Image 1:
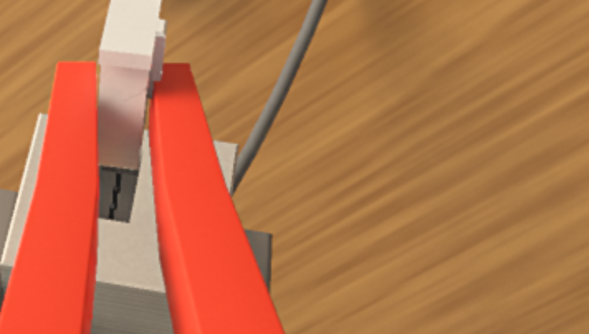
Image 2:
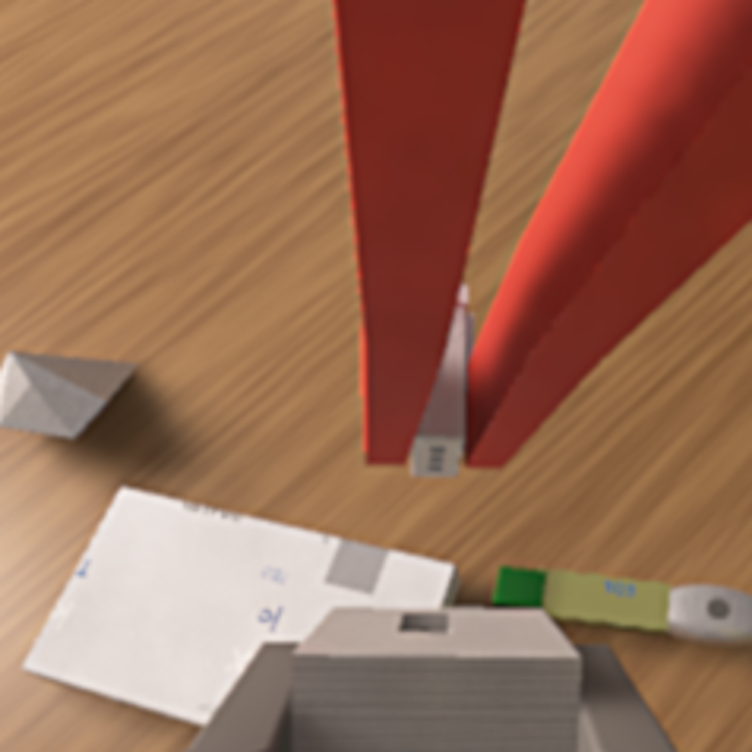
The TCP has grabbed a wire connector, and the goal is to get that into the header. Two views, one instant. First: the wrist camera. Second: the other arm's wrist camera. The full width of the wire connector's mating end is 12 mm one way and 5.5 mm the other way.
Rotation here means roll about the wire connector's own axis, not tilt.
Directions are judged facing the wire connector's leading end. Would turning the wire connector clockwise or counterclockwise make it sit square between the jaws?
clockwise
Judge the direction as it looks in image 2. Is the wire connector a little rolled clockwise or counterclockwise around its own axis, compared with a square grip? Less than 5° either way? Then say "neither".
counterclockwise
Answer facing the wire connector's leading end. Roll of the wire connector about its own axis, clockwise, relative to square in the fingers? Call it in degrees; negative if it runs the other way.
-8
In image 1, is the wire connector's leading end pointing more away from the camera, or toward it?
away
